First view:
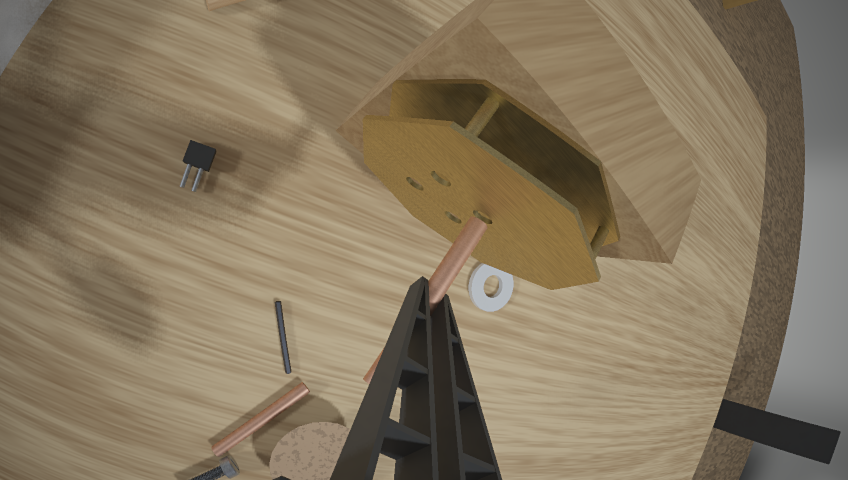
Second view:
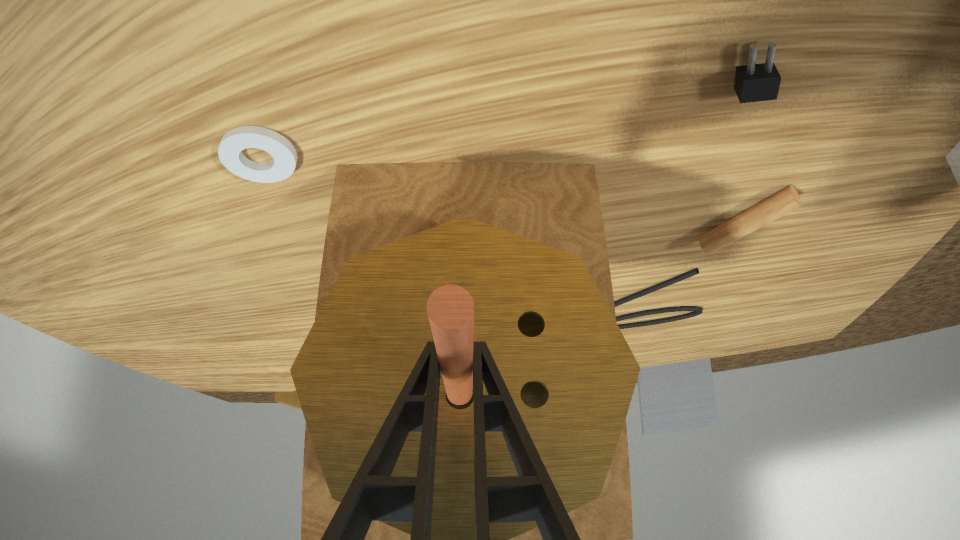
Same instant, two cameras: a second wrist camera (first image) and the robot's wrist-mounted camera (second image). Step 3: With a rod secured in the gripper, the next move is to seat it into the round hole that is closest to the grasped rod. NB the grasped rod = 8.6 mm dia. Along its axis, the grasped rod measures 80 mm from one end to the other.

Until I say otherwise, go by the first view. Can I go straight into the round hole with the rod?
Yes. It's lined up and straight, so push it straight in.
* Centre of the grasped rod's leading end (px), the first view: x=478, y=222
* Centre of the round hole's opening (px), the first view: x=482, y=217
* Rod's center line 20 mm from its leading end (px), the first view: x=453, y=261
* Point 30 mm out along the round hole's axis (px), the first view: x=444, y=275
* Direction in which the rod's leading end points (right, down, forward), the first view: [0.54, -0.80, 0.24]
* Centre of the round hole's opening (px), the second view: x=459, y=395
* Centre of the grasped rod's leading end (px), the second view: x=459, y=392
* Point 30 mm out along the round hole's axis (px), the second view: x=457, y=374
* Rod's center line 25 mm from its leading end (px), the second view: x=457, y=375
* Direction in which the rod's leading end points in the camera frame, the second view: [-0.02, 0.43, 0.90]
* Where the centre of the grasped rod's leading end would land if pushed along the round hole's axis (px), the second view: x=459, y=394
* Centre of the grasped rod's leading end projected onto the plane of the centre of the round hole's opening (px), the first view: x=482, y=217
